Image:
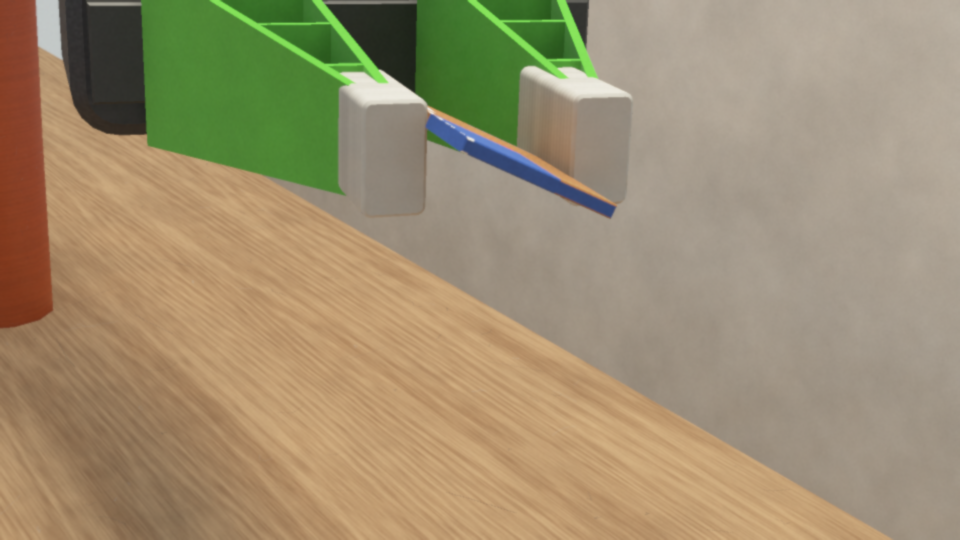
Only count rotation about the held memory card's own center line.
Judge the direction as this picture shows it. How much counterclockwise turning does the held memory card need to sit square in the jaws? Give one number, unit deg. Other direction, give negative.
25
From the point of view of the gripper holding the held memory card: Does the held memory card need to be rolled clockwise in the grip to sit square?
yes
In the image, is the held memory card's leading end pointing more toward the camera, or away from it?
toward
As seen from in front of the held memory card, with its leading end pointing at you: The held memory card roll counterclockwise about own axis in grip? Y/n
no
